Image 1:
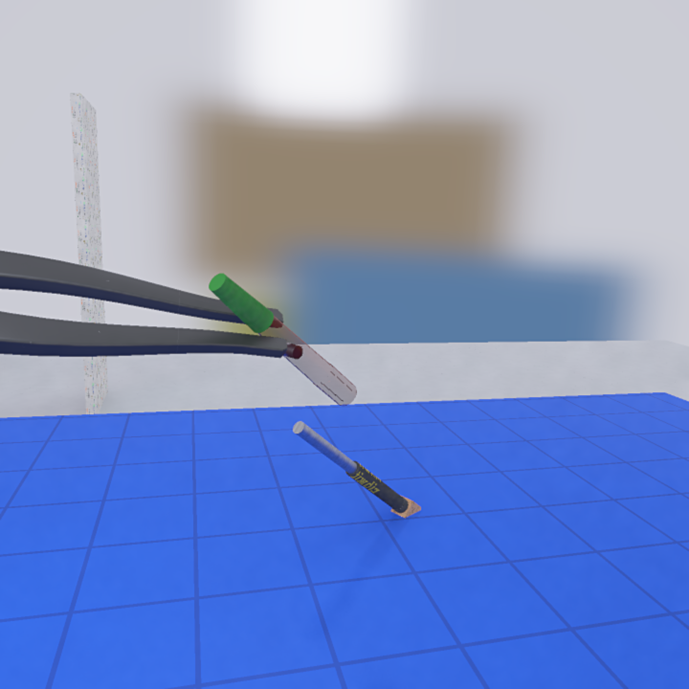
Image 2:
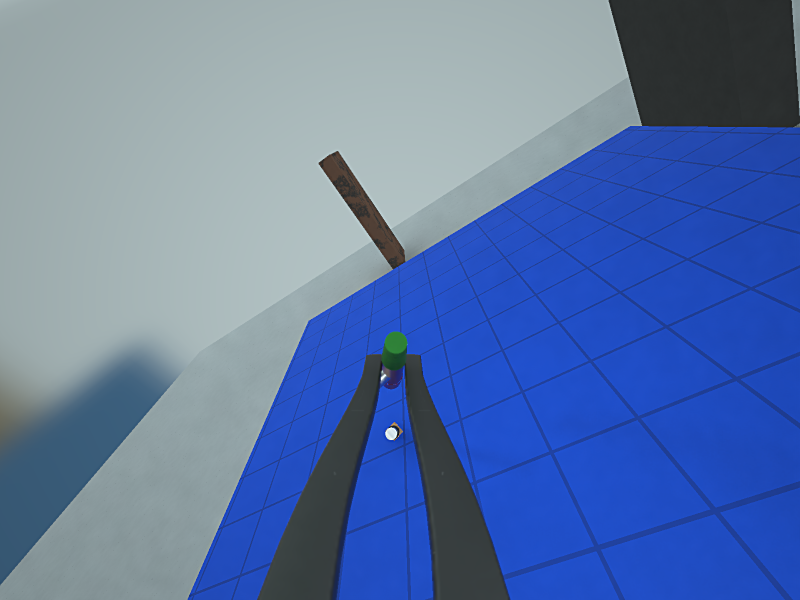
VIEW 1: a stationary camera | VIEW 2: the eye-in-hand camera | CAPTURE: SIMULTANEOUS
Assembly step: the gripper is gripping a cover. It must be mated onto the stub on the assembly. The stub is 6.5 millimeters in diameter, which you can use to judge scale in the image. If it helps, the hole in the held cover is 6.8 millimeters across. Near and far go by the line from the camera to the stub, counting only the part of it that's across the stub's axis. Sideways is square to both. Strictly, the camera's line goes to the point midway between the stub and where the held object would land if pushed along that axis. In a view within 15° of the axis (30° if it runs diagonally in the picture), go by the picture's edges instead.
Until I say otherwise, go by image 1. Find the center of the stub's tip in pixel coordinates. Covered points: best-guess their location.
(298, 427)
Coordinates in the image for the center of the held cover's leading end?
(346, 394)
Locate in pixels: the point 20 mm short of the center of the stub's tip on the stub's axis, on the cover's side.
(273, 408)
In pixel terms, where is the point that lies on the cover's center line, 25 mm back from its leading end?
(316, 369)
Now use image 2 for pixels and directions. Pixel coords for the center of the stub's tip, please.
(391, 433)
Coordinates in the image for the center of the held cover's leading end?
(391, 379)
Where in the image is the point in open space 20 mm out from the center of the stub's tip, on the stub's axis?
(390, 434)
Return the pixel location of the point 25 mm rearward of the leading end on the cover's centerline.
(392, 372)
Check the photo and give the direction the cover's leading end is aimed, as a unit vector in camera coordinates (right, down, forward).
[-0.04, 0.36, 0.93]
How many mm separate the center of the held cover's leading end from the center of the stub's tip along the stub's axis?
4.2 mm
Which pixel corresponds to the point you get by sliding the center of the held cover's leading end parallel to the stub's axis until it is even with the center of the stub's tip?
(391, 380)
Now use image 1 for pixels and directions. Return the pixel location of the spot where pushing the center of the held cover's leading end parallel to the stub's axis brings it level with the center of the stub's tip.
(350, 399)
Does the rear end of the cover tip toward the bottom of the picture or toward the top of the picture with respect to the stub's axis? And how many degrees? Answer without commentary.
1° down
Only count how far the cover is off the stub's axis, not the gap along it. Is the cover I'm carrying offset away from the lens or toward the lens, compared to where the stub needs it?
It's offset toward the lens.
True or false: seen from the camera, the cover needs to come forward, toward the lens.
False
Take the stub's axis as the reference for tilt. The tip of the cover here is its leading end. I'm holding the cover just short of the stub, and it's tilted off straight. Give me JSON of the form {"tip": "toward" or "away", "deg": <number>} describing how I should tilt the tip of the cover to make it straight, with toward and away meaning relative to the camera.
{"tip": "toward", "deg": 2}
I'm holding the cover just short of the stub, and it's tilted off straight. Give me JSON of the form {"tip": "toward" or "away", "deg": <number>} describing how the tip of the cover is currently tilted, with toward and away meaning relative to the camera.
{"tip": "away", "deg": 2}
